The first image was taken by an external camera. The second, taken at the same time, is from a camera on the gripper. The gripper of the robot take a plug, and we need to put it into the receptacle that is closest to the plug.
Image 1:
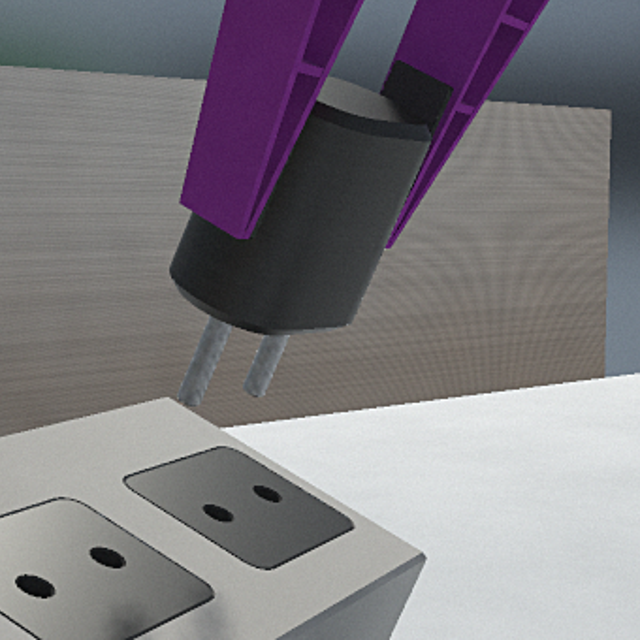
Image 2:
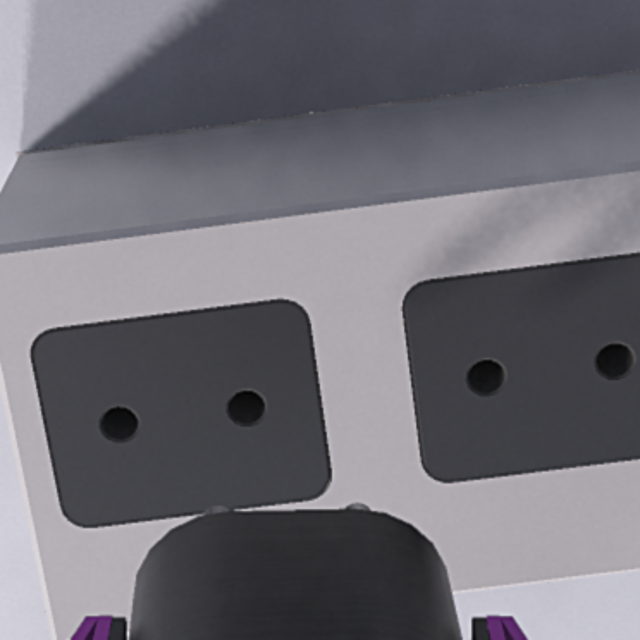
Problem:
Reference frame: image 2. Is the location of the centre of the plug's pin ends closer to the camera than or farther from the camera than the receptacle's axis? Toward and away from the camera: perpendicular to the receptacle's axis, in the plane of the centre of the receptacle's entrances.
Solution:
farther
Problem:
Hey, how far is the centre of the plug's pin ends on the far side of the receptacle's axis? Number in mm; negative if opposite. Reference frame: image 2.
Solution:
+3.6
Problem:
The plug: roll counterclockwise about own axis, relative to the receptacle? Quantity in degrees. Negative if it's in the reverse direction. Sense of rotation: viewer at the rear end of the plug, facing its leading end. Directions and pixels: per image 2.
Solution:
-8
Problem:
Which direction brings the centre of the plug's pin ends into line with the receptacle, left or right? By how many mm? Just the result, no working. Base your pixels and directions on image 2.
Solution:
left, 15.5 mm
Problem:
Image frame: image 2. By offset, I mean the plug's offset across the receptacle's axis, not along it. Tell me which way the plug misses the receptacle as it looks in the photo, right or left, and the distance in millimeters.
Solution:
Right, 15.5 millimeters
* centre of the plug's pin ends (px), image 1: x=221, y=397
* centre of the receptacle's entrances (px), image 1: x=243, y=503
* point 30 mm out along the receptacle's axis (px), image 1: x=306, y=361
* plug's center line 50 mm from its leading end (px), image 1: x=328, y=142
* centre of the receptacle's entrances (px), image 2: x=183, y=416
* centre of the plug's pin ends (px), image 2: x=287, y=516
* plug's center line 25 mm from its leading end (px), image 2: x=293, y=621
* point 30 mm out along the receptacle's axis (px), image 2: x=170, y=520
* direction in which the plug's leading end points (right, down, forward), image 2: [-0.04, -0.29, 0.96]
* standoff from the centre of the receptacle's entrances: 21.2 mm
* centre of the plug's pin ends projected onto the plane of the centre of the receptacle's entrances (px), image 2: x=286, y=443
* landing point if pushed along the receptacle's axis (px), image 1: x=175, y=500
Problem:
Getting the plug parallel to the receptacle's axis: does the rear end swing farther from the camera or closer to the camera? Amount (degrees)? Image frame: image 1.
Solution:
farther, 1°
